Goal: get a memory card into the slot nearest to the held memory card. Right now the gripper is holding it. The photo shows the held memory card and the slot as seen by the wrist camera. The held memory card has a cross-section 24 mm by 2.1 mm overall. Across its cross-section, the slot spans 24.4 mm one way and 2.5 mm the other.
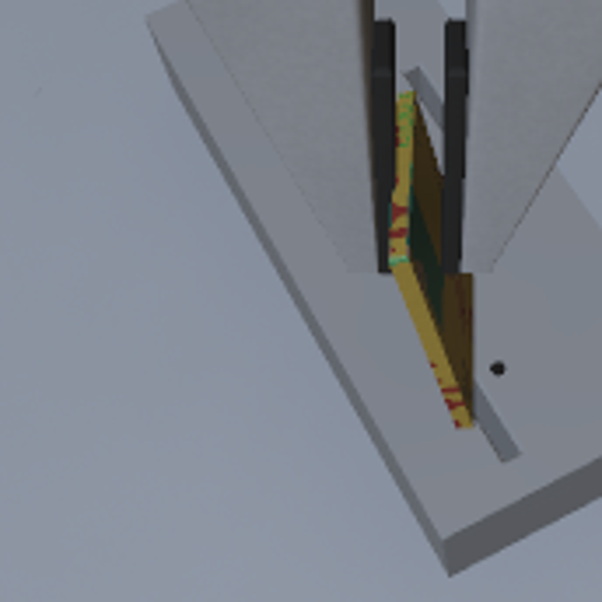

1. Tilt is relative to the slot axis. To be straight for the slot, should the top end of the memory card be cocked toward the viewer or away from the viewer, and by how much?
Toward the viewer, 9°

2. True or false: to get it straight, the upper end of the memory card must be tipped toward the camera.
True

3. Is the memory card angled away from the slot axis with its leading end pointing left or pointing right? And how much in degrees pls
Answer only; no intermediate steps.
9° right

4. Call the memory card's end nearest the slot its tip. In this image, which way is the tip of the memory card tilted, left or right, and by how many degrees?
Right, 9 degrees

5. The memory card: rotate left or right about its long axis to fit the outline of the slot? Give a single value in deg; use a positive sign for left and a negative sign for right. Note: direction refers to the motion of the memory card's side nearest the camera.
-28
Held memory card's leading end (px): (466, 351)
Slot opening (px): (468, 384)
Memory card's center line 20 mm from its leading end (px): (429, 247)
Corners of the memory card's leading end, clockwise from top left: (458, 280), (474, 277), (473, 428), (457, 430)
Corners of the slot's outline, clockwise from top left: (419, 320), (434, 313), (520, 450), (504, 459)
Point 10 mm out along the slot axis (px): (465, 348)
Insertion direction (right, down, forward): [0.08, 0.36, 0.93]
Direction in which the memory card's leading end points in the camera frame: [0.24, 0.47, 0.85]
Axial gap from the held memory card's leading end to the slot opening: 9.4 mm
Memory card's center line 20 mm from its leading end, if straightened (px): (458, 264)
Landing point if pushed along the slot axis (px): (469, 384)
